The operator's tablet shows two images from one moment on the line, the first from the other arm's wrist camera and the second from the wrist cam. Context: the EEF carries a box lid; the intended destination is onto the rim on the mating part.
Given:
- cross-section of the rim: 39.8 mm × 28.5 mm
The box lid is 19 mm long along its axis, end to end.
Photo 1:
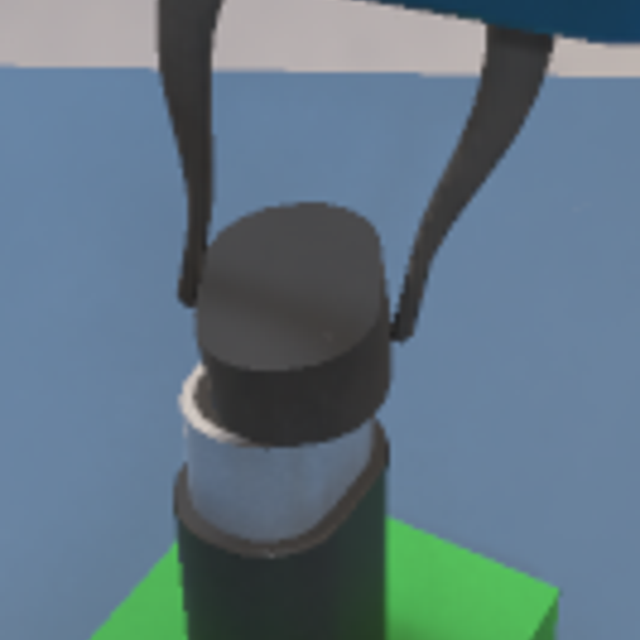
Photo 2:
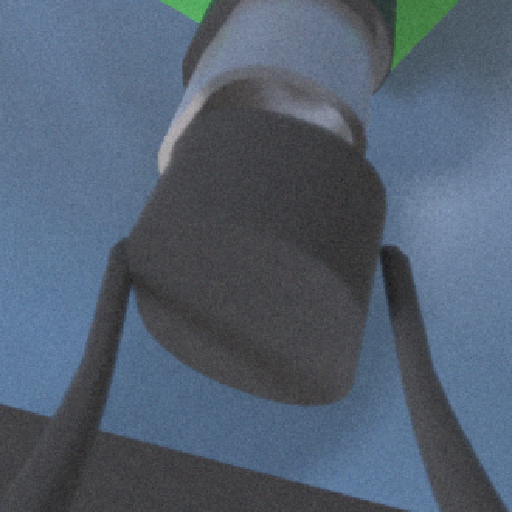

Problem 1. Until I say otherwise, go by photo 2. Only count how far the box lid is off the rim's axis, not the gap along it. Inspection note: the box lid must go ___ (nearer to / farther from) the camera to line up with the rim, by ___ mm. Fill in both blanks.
Nearer to, 2.4 mm
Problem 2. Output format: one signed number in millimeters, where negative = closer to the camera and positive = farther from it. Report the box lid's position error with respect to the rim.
2.4
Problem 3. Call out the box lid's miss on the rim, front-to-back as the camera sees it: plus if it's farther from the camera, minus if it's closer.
+2.4 mm
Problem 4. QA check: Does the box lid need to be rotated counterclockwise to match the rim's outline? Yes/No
No
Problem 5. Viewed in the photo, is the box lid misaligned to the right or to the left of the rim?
Right
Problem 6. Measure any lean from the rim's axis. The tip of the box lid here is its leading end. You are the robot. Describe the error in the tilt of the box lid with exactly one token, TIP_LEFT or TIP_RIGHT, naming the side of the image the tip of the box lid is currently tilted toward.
TIP_RIGHT
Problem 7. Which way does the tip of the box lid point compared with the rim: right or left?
Right
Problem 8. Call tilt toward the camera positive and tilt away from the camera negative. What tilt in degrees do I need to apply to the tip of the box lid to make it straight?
-4.4°
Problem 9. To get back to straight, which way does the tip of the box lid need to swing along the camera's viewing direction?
Away from the camera
